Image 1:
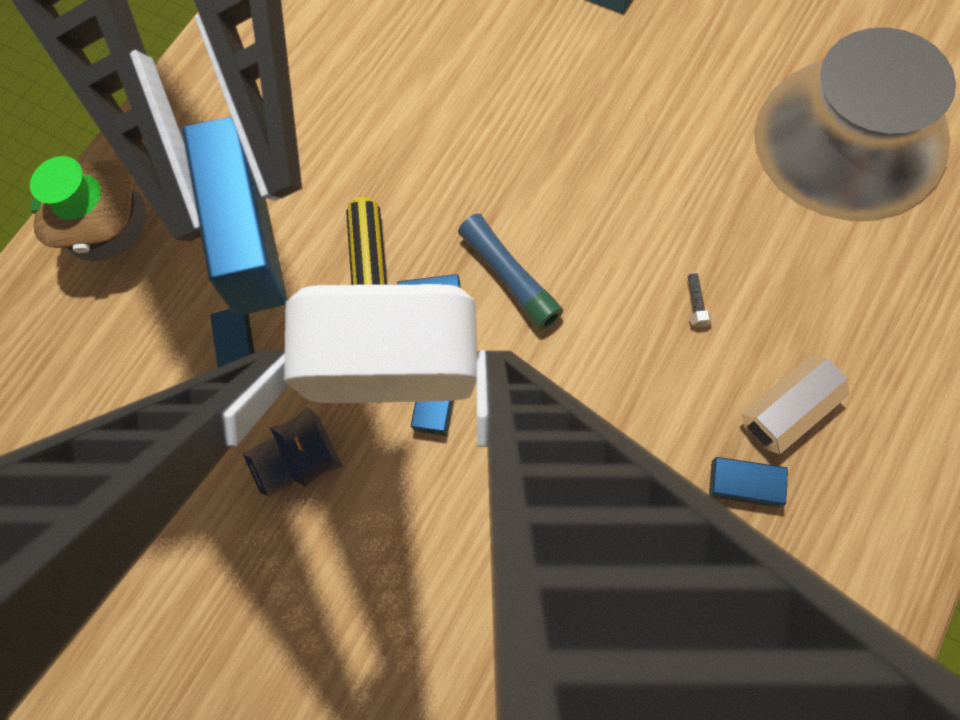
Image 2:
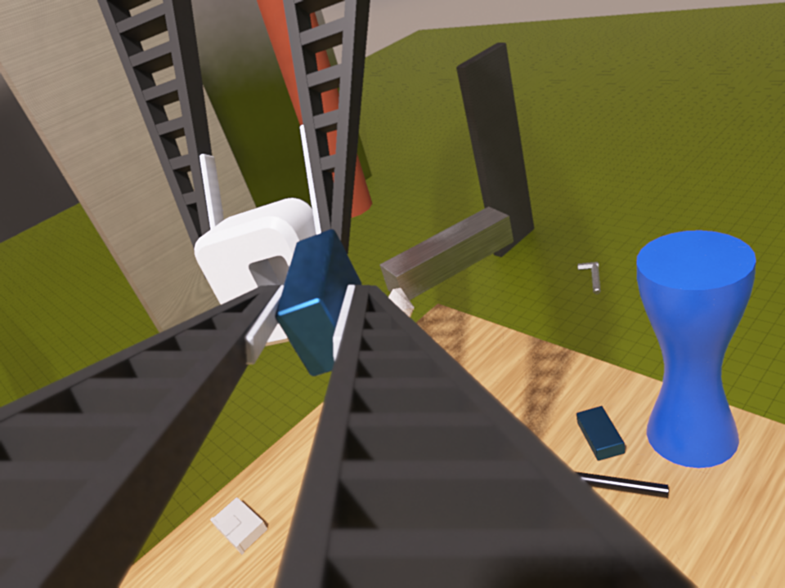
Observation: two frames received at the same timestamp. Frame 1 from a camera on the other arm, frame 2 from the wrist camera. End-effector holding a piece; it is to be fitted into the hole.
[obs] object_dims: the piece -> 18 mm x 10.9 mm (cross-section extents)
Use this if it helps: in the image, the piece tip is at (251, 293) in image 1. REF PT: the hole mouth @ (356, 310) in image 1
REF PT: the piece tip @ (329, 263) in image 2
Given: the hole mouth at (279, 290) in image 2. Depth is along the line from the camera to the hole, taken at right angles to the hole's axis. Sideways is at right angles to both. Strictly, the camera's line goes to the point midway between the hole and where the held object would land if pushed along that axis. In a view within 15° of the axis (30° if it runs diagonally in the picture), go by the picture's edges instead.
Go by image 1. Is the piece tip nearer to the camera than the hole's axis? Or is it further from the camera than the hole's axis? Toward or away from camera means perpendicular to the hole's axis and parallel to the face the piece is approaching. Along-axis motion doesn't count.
Nearer
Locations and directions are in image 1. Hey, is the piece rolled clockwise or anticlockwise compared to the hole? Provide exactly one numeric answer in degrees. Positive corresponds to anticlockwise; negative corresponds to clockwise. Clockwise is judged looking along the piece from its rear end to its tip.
0
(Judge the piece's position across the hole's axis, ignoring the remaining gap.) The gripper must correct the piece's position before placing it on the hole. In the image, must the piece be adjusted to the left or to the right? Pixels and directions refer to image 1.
To the right
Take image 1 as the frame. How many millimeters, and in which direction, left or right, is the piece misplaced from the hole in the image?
19.8 mm, left
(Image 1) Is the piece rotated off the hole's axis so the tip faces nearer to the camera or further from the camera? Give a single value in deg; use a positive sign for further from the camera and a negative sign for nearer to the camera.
-11
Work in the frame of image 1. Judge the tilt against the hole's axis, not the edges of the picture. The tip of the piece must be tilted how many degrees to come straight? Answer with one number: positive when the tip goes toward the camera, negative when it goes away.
-11°
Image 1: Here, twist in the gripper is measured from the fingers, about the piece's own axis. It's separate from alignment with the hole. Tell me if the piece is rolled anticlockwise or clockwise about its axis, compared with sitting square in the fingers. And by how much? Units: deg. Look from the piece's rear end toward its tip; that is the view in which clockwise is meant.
22° anticlockwise
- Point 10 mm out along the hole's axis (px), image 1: (356, 261)
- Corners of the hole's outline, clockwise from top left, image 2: (245, 263), (283, 253), (312, 315), (276, 323)
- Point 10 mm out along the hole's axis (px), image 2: (263, 307)
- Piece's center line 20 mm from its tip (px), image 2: (321, 306)
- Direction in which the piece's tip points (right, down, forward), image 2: [0.00, -0.53, 0.85]
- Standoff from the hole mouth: 2.4 mm
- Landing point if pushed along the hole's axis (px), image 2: (332, 259)
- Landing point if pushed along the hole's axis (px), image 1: (250, 305)
